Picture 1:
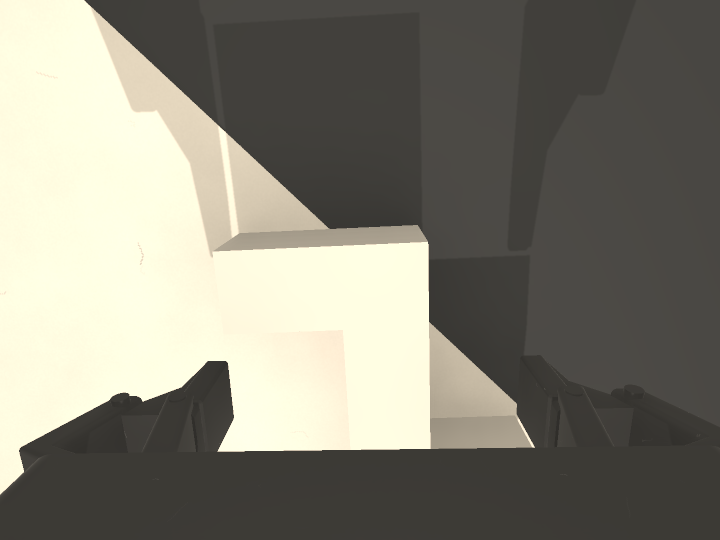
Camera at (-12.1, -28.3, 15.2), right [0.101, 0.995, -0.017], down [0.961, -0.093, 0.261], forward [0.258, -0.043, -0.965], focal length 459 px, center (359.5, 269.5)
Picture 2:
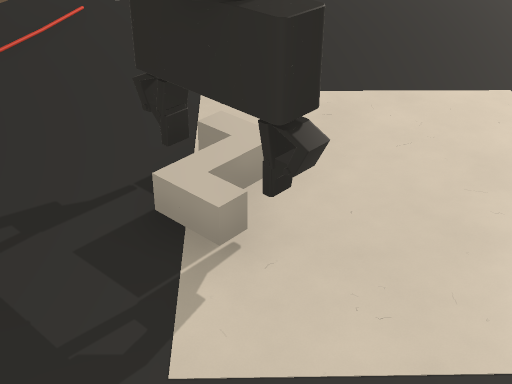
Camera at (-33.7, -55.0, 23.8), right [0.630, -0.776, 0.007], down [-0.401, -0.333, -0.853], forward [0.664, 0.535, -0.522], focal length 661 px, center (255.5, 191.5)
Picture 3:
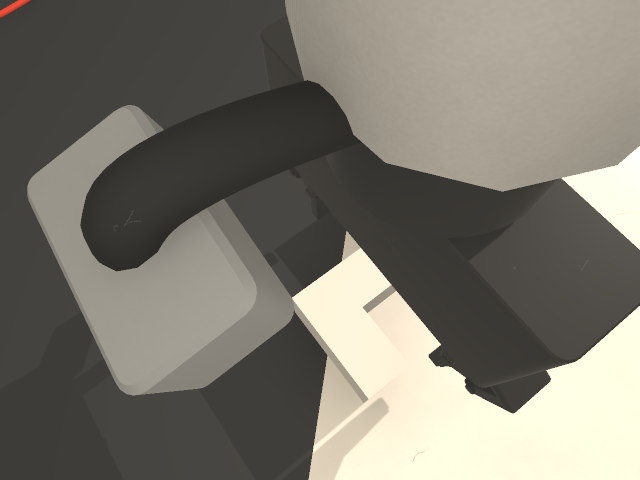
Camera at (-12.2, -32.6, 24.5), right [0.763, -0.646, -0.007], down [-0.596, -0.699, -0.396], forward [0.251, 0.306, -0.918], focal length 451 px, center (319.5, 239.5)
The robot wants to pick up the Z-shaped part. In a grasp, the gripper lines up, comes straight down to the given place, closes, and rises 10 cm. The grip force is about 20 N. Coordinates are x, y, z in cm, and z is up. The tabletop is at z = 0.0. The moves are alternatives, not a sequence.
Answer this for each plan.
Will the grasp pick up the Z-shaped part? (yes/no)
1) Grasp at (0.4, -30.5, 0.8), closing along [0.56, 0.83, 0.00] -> no
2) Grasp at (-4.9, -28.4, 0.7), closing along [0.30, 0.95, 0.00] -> no
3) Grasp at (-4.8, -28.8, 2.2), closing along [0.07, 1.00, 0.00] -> yes
